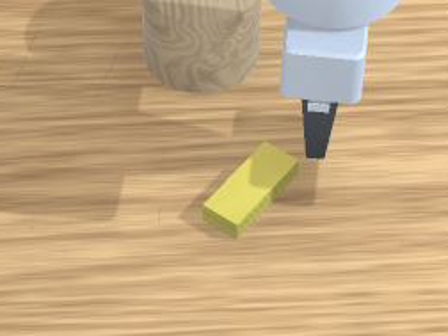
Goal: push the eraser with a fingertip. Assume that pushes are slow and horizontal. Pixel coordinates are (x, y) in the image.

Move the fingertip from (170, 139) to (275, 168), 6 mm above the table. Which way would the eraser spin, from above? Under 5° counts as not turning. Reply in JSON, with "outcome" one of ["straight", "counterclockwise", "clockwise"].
{"outcome": "clockwise"}
